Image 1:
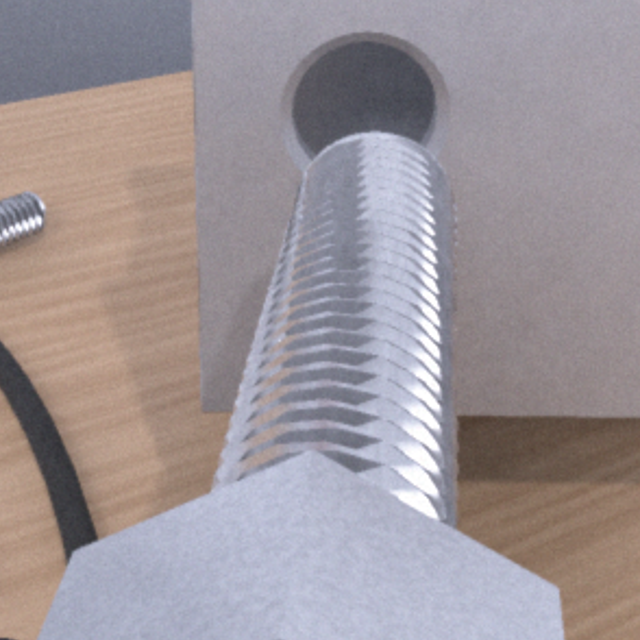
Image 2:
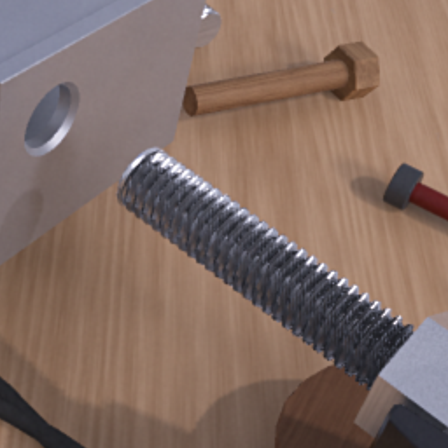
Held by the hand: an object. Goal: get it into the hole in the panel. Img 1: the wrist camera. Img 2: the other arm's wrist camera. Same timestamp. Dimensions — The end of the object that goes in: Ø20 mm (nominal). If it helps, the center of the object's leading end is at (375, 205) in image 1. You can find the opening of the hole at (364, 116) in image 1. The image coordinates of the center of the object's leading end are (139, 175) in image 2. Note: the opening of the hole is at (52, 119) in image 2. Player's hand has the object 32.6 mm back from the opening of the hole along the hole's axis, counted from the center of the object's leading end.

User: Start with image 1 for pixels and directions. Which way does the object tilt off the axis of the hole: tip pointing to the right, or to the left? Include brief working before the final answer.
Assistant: Tip at (375, 205)
50 mm back along its center line: (346, 407)
If it were straight, that would be at (400, 404)
The difference has a component of 53.8 px to the left
At about 11.1 px/mm, that's 53.8 / 11.1 = 4.8 mm
Its tail end leans asin(4.8 / 50) = 6° that way, so its tip points to the right
=> right
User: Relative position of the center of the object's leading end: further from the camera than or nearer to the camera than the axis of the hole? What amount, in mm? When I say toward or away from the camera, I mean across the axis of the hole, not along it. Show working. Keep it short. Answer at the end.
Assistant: Image 1: tip at (375, 205), hole at (364, 116)
Image 2: tip at (139, 175), hole at (52, 119)
Let g be the gap along the axis, d the offset away from image 1's camera, and s the offset to the right in image 1
s ≈ -0.2 mm
In image 1 it looks 10.9 mm out along the axis: 0.3 g + 0.95 d = 10.9
In image 2 it looks 29.0 mm out along the axis: 0.88 g + 0.37 d + 0.29 s = 29.0
Solving: g = 32.5 mm, d = 1.2 mm
=> further, 1.2 mm
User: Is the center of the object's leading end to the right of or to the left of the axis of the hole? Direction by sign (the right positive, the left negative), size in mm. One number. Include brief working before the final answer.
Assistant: Tip at (375, 205), hole at (364, 116)
Gap along the axis ≈ 32.6 mm
Pushed straight in, it lands at (364, 123)
Its miss has a component of 1.2 px to the left
Scale that way ≈ 6.98 px/mm
Offset = 1.2 / 6.98 = 0.2 mm
=> -0.2
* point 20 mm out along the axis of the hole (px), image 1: (370, 162)
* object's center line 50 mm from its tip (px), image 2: (280, 278)
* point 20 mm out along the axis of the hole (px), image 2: (105, 151)
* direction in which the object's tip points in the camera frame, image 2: [-0.69, -0.54, 0.48]
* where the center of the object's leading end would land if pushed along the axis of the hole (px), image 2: (52, 122)
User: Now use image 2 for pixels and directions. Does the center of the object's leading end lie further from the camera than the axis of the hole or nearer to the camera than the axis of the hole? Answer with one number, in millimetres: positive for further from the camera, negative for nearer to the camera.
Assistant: 0.7
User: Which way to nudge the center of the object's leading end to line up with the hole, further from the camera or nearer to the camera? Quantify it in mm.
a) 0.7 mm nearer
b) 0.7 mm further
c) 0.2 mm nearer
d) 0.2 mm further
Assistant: a
